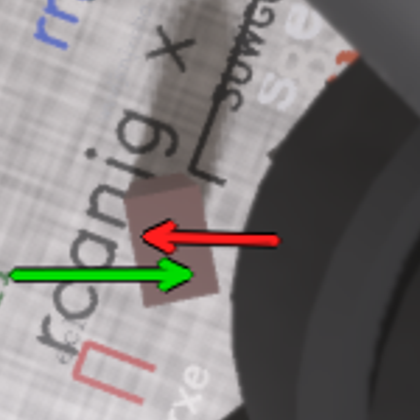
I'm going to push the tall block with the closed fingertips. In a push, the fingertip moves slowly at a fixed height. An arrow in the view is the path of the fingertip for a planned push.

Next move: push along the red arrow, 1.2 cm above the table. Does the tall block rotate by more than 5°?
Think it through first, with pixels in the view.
The push goes from (275, 240) to (148, 236).
In the view, it goes mostly left.
The center of mass is at (166, 226). Projected to the push's height, it's at (163, 216).
The push's line passes below the center of mass.
Pushing left, below the center of mass, turns it clockwise.
Answer: Yes.
